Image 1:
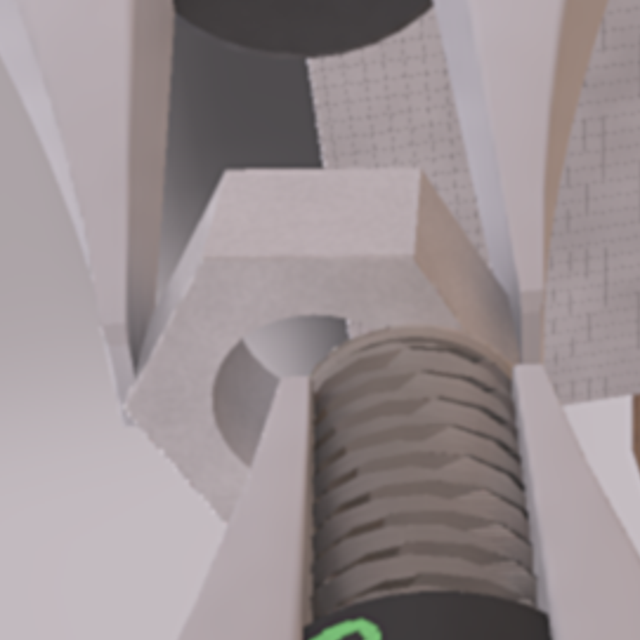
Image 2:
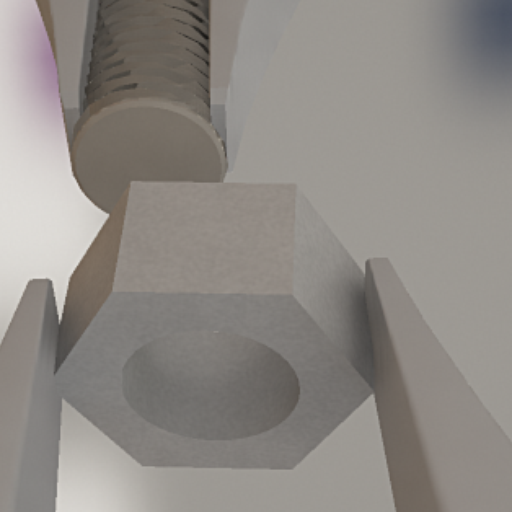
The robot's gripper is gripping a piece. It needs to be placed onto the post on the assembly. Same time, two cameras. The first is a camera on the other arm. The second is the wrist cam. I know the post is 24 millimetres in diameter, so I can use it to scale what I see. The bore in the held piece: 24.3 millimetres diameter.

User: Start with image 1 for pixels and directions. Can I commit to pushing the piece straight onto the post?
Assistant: No. Tilt the piece's tail end 4° left and 5° toward the camera, pivoting on its leading end. Move the piece 10 mm right and 11 mm toward the camera. Then push it straight on.
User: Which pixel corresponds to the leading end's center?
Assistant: (321, 407)
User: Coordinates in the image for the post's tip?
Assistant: (413, 411)
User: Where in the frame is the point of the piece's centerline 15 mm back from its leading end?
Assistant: (332, 336)
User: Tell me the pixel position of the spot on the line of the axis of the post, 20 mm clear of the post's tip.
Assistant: (407, 296)
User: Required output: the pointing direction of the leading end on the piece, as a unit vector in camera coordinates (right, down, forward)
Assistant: [0.01, 0.59, -0.81]
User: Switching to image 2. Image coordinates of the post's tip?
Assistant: (148, 168)
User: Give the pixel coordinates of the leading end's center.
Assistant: (220, 278)
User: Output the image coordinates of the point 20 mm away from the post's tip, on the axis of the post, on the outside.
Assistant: (142, 256)
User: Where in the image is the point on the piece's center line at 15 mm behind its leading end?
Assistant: (213, 357)
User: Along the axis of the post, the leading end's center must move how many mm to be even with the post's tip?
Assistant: 14 mm
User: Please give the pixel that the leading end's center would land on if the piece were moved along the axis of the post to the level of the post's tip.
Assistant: (220, 219)
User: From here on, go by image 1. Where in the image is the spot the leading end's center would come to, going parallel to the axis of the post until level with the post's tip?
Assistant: (320, 490)
